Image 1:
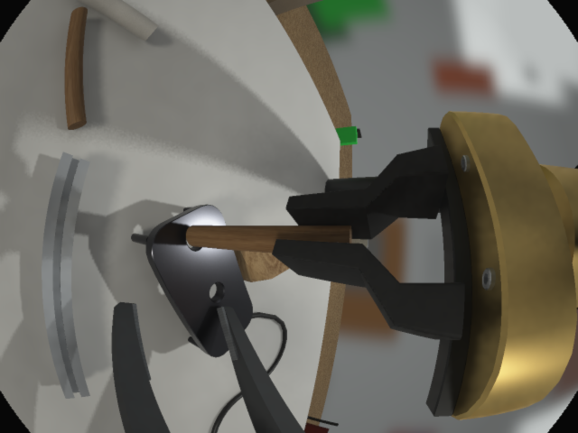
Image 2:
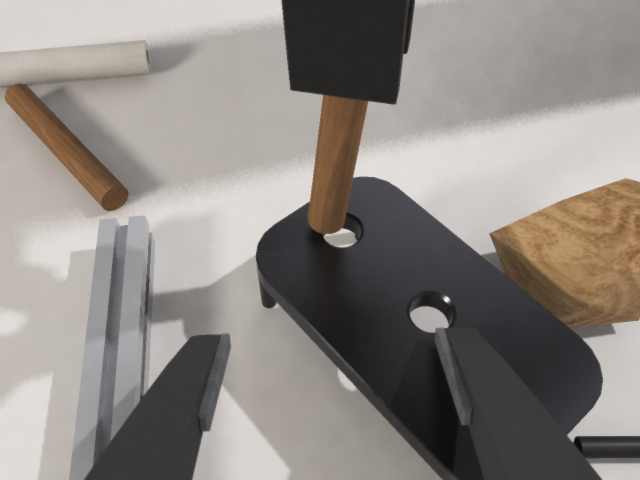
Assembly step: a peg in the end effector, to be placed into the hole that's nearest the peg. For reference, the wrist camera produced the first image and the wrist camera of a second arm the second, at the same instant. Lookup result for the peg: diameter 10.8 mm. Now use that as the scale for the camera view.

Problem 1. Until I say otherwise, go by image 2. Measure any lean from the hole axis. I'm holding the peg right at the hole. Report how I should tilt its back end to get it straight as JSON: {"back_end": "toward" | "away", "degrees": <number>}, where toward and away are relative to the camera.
{"back_end": "toward", "degrees": 3}
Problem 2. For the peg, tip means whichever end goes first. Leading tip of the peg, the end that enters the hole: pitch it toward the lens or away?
Away
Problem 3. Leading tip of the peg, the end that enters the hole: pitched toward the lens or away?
Toward the lens
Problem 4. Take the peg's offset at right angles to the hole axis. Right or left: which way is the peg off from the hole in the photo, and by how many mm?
Left, 5 mm
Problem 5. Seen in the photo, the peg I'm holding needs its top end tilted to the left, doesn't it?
Yes
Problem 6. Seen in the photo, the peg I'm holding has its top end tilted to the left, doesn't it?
No
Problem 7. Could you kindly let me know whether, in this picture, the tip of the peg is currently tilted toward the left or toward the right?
The tip is tilted toward the left.
